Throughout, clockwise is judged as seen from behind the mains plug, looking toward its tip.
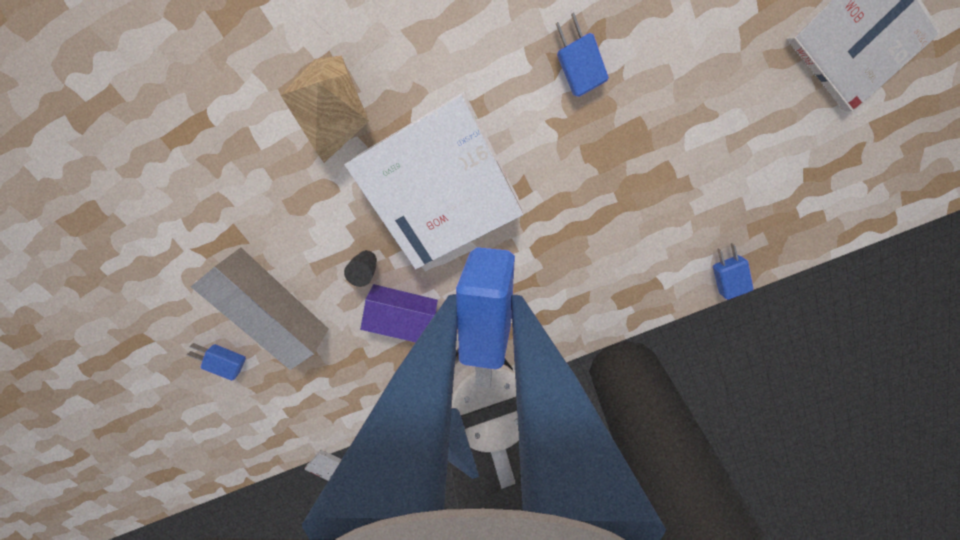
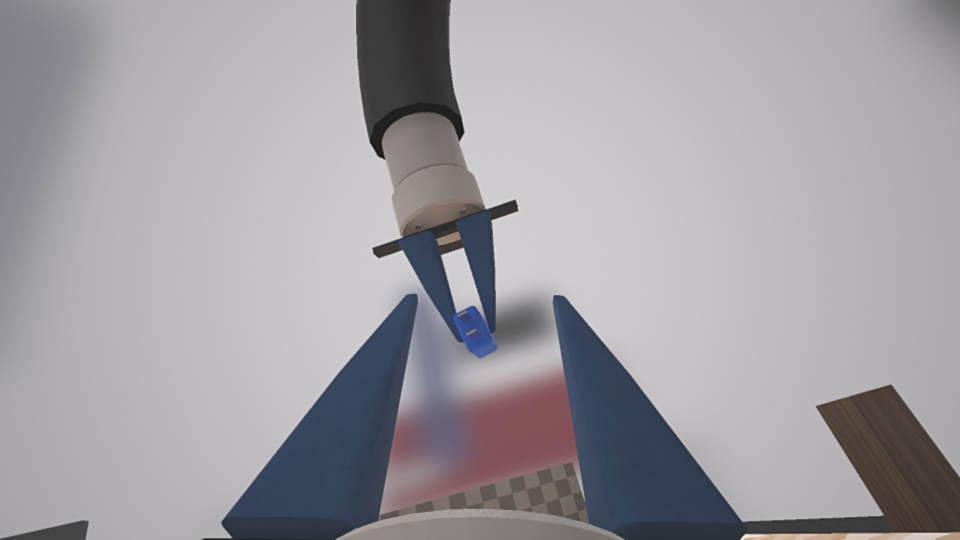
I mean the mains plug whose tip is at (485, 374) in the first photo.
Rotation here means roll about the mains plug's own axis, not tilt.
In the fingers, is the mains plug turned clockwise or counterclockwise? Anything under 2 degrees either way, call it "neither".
clockwise
